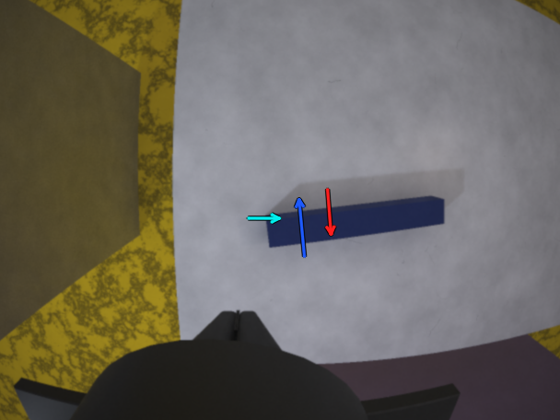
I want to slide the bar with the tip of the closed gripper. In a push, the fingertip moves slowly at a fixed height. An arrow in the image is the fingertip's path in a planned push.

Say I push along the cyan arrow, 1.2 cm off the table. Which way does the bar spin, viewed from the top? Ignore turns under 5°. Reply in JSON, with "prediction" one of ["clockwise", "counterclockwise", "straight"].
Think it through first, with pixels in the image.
The push goes from (248, 218) to (279, 218).
In the image, it goes mostly right.
The center of mass is at (359, 219).
The push's line passes through the center of mass.
Pushing right, through the center of mass, slides it with almost no turn.
Answer: {"prediction": "straight"}
